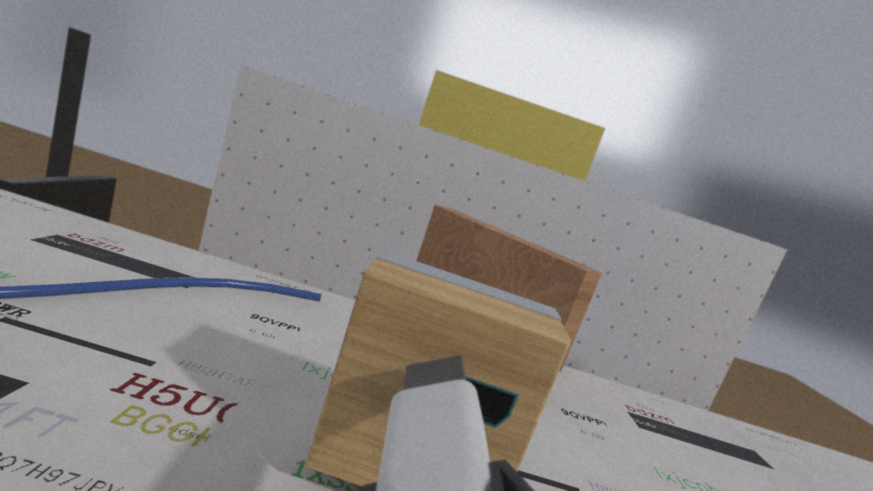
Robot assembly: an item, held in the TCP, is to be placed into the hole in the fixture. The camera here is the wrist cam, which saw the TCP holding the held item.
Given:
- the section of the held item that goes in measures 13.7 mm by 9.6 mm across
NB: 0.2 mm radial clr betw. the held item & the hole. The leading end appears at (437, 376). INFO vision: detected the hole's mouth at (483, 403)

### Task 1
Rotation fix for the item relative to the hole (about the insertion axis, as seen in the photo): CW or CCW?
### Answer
CW
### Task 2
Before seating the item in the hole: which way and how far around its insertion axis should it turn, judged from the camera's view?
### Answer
clockwise 30°
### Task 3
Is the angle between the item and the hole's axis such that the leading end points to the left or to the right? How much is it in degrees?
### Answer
left, 5°
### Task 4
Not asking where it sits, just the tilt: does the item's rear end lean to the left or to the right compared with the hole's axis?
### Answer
right
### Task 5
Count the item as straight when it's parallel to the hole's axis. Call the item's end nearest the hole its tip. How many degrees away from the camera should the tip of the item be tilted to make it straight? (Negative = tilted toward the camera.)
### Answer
5°
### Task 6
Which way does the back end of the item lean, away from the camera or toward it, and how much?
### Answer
Away from the camera, 5 degrees.
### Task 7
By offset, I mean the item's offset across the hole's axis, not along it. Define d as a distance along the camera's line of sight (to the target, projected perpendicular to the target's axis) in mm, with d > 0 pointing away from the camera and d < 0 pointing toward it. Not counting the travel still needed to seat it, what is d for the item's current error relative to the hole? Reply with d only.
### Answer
-10.2
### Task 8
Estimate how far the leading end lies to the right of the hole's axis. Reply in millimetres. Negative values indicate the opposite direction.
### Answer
-12.1
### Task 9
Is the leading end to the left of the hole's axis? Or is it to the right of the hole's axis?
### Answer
left
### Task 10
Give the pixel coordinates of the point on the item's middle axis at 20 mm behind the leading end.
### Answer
(437, 430)
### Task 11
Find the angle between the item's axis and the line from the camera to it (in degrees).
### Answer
31°
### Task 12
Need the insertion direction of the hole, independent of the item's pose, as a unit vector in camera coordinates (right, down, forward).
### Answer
[0.08, -0.16, 0.98]
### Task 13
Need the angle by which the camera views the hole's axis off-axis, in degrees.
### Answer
29°
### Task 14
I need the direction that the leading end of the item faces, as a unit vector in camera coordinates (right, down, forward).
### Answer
[0.00, -0.25, 0.97]
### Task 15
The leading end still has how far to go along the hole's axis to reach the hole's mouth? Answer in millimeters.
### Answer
7.0 mm
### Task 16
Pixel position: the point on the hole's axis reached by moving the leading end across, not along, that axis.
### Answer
(484, 418)
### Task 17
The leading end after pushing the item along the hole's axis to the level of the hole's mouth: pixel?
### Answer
(439, 364)
